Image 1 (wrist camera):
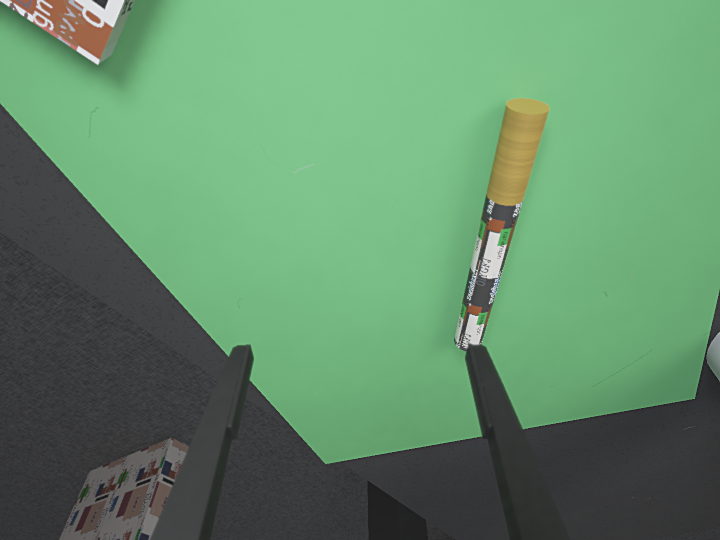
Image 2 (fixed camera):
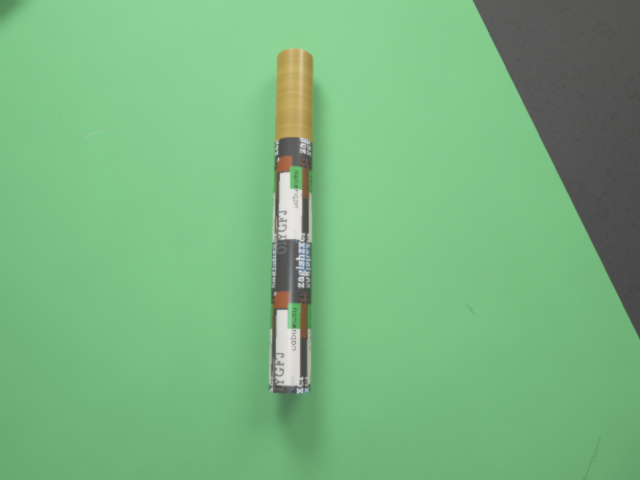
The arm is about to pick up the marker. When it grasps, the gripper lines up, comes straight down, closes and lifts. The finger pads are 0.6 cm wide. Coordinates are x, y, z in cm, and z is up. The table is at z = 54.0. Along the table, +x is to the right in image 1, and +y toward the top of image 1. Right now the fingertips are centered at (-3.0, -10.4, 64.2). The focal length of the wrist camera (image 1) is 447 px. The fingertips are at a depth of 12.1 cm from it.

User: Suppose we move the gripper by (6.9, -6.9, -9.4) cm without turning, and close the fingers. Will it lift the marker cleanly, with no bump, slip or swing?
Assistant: Yes

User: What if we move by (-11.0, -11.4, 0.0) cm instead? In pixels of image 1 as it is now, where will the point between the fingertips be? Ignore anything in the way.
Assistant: (108, 515)

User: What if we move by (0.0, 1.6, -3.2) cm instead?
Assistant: (359, 231)

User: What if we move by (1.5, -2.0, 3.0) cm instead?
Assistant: (419, 495)
